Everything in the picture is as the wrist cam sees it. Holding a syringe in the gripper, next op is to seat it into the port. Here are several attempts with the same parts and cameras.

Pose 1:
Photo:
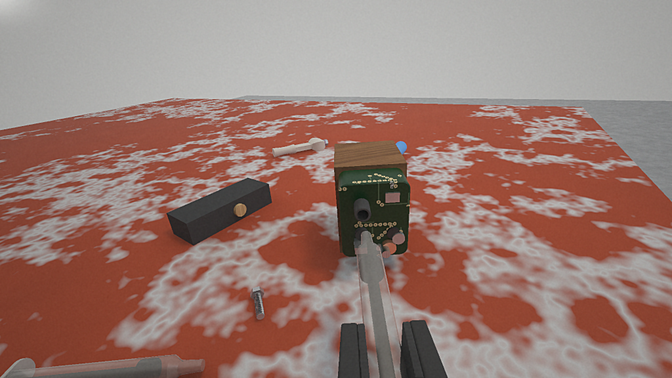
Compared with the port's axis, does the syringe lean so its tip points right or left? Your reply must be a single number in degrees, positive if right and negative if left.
0
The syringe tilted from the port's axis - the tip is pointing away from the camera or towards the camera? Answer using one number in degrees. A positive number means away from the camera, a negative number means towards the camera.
-1
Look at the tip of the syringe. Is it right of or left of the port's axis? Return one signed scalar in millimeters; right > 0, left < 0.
0.0
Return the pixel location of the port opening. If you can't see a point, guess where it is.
(362, 215)

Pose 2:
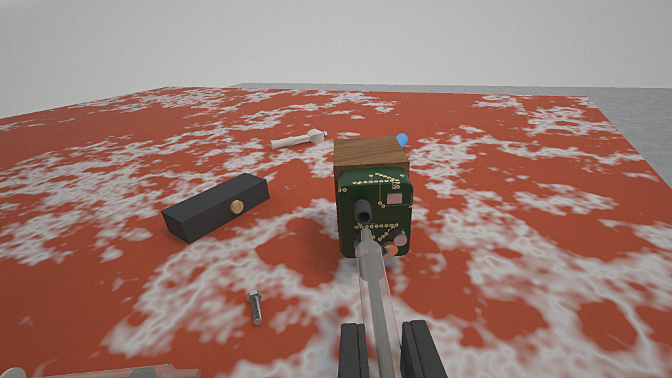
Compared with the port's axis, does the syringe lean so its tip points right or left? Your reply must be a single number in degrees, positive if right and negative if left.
0
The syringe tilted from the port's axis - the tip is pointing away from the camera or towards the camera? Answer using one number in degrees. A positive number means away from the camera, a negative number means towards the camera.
0
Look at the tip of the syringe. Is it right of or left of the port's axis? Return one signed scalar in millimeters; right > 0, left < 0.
0.0
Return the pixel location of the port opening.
(363, 217)

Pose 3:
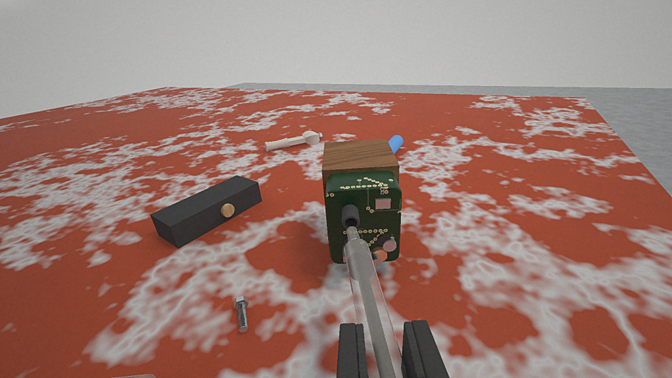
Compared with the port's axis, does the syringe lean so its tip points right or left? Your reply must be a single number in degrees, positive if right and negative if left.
-6
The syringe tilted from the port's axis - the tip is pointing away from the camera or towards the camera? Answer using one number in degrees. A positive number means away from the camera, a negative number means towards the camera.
-2
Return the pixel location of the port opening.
(350, 223)

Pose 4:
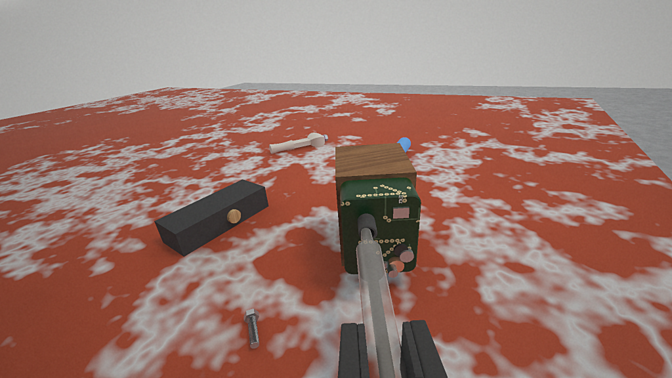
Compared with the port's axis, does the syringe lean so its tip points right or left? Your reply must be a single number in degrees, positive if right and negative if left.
0
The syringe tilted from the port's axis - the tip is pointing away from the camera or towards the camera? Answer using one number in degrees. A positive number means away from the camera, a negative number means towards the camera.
0
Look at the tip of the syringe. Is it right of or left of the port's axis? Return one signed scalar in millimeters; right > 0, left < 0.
-0.9
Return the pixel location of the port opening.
(368, 233)

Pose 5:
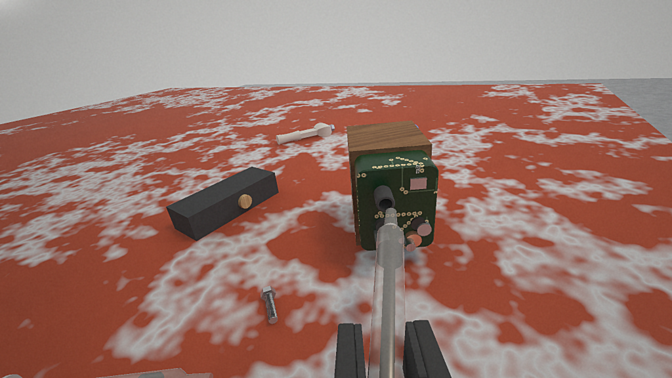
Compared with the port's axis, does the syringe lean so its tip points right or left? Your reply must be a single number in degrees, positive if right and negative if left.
13
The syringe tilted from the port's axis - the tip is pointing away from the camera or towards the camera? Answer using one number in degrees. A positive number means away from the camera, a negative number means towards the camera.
-9
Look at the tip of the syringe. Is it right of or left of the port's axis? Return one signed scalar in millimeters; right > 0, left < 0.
1.3
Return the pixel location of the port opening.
(385, 204)

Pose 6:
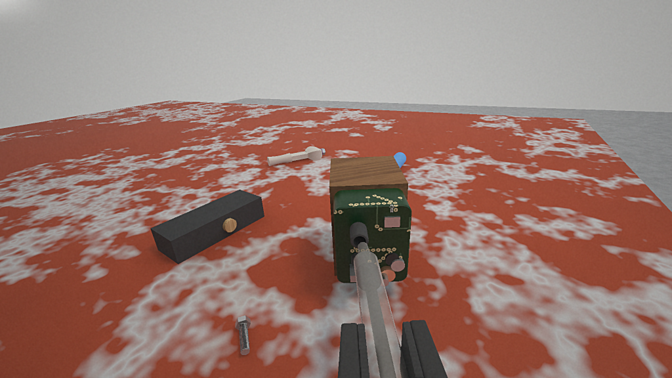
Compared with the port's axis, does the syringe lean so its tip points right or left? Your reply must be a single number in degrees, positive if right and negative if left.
-2
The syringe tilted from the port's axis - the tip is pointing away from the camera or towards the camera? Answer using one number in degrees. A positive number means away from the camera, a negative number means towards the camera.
5
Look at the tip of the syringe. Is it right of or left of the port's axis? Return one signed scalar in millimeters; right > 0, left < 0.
1.1
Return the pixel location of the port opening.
(359, 241)

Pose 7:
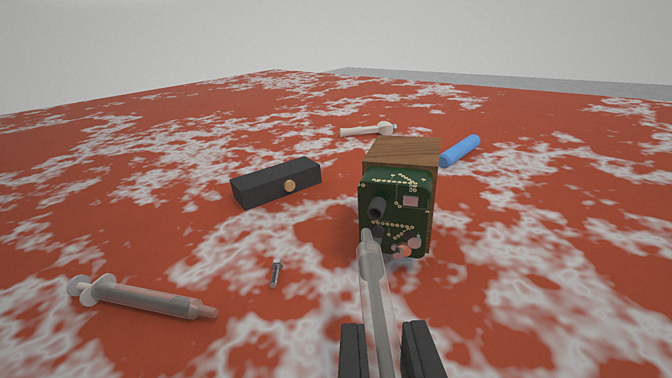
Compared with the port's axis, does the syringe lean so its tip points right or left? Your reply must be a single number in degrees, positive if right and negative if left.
-17
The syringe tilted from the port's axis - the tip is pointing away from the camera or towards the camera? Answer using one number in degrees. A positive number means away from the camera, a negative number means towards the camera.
7
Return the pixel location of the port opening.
(374, 213)

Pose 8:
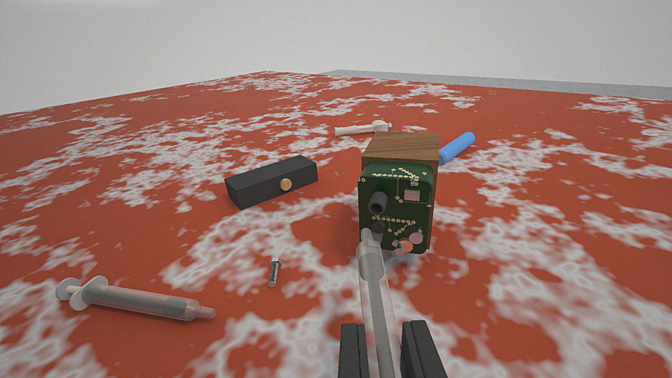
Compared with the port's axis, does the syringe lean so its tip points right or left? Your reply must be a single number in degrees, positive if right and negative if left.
-16
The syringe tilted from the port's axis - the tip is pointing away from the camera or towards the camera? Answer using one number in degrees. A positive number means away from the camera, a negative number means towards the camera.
6
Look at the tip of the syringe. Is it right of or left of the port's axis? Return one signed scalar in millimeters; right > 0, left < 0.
-0.9
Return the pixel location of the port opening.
(376, 208)
